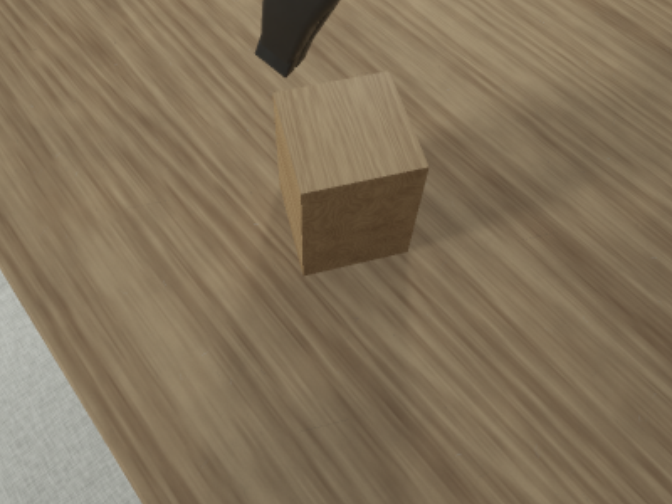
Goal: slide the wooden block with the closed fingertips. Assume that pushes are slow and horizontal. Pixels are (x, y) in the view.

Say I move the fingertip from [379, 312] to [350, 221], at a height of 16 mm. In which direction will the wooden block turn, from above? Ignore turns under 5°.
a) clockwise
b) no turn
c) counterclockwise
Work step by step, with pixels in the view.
In the view, it goes mostly up.
The center of mass is at [344, 177]. Projected to the push's height, it's at [342, 204].
The push's line passes through the center of mass.
Pushing up, through the center of mass, slides it with almost no turn.
Answer: b
